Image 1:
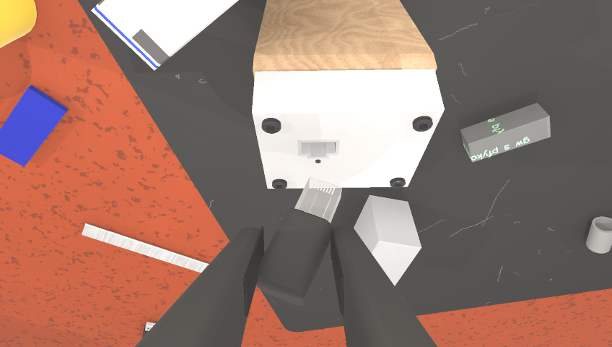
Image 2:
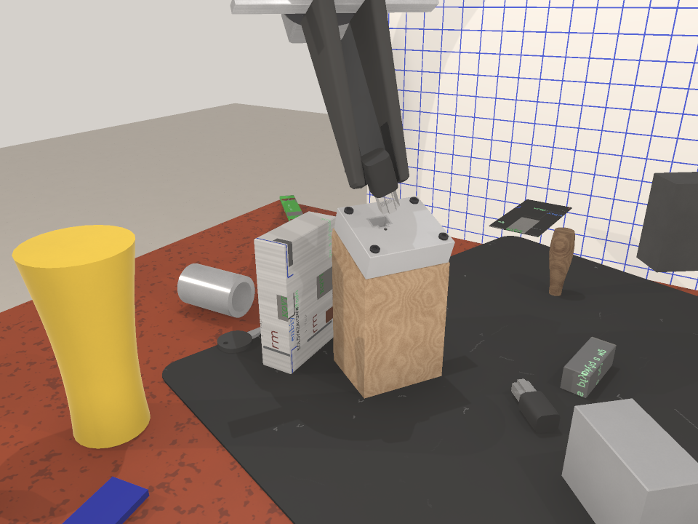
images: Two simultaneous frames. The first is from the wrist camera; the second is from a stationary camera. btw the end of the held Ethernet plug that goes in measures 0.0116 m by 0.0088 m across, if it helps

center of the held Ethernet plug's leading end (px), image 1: (325, 187)
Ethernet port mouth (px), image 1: (318, 147)
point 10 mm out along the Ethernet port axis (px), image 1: (319, 172)
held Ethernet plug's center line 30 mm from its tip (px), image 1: (290, 265)
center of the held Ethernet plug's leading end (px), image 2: (389, 208)
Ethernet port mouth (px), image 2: (379, 221)
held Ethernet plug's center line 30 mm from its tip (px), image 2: (378, 168)
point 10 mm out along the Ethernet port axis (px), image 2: (382, 208)
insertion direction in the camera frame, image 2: [-0.14, 0.75, 0.65]
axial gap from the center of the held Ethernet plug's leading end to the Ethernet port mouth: 13.2 mm
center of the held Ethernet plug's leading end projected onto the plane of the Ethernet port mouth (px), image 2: (385, 225)
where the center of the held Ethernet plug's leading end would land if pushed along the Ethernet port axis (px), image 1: (324, 154)
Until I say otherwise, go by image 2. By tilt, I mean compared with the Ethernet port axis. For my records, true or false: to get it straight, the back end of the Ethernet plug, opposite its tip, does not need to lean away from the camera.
False
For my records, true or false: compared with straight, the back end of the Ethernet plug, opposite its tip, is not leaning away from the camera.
True
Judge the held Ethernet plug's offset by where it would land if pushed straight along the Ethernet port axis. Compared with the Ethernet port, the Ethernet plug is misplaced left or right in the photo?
Right
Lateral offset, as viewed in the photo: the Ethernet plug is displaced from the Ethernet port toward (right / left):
Right
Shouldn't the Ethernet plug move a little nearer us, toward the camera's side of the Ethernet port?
No
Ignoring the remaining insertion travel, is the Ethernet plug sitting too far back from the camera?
No.
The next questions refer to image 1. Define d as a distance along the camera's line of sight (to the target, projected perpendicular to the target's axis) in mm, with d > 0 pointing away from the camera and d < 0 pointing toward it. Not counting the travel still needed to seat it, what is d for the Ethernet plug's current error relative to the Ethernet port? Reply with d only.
4.6
